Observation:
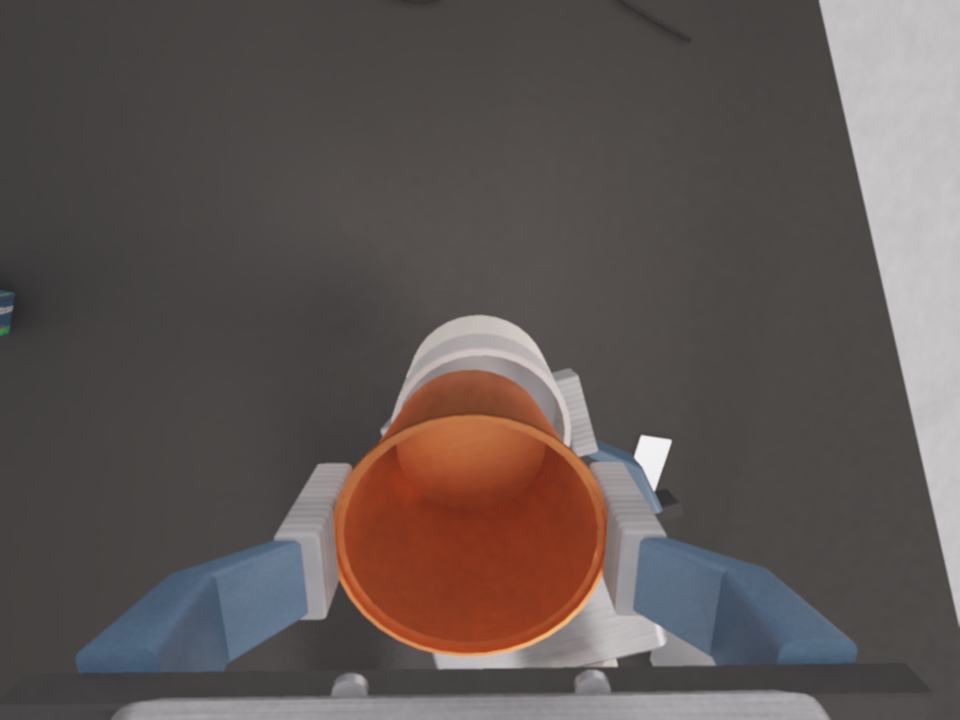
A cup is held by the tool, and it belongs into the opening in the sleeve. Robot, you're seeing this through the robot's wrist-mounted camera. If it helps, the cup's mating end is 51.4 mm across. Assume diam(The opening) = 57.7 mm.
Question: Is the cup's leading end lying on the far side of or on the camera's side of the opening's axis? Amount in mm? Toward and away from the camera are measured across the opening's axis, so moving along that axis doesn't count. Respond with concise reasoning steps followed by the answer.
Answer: Leading end at (471, 443), opening at (481, 436)
Gap along the axis ≈ 5.1 mm
Pushed straight in, it lands at (471, 436)
Its miss has a component of 0.5 px away from the camera
Scale that way ≈ 2.69 px/mm
Offset = 0.5 / 2.69 = 0.2 mm
Final answer: Far side, 0.2 mm
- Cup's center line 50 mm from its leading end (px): (471, 534)
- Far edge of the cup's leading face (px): (472, 511)
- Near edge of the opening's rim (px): (479, 355)
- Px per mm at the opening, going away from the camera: 2.7
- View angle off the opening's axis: 25 deg
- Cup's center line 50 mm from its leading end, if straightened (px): (471, 534)
